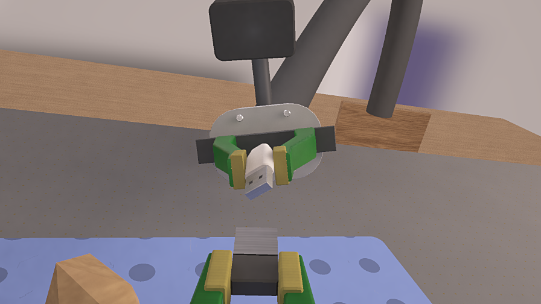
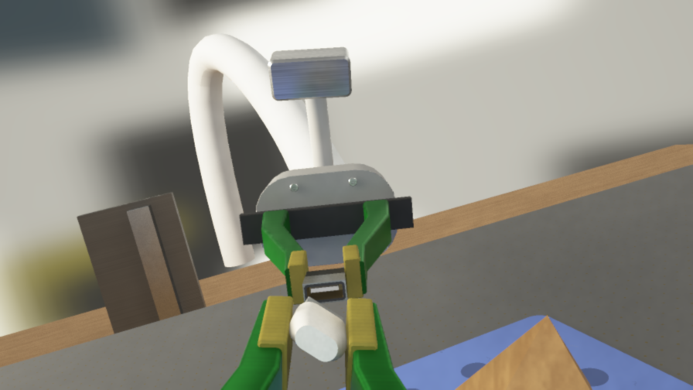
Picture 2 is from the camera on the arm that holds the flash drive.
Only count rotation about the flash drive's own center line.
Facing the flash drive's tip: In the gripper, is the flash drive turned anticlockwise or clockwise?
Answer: Anticlockwise

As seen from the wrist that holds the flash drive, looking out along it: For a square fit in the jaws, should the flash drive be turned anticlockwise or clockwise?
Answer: Anticlockwise
